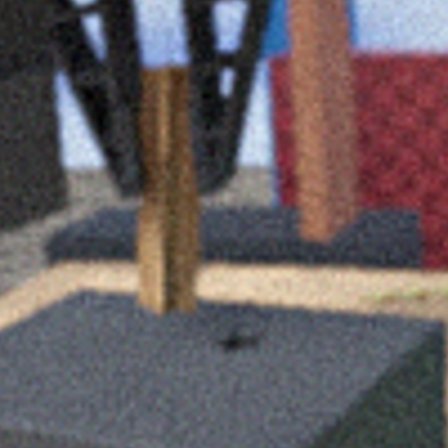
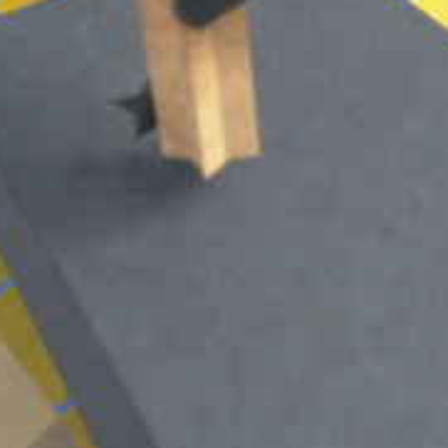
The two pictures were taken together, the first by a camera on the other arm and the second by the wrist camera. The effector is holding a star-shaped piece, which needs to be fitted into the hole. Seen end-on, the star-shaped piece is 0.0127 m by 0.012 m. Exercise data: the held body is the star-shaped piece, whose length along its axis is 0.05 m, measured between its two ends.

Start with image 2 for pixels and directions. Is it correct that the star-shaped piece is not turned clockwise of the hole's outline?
Yes

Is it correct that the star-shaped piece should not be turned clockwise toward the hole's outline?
No

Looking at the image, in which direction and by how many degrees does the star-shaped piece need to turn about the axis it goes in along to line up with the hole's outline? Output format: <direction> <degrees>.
clockwise 16

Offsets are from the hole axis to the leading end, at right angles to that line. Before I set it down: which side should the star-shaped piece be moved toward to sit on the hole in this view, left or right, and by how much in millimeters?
Left, 7.1 millimeters

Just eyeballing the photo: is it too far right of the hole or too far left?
It's too far right.

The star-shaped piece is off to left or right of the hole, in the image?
Right

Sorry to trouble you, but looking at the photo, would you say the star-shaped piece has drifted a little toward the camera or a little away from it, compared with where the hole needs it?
toward

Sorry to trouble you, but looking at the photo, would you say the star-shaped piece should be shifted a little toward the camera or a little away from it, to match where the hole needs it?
away

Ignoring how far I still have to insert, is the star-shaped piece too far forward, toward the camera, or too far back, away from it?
It's too far forward.

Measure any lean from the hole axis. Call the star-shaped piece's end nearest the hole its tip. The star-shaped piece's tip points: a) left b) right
b

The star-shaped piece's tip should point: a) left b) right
a

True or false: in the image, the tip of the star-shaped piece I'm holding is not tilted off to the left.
True

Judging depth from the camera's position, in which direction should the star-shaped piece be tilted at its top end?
Toward the camera's position

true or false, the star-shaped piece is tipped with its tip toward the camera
true
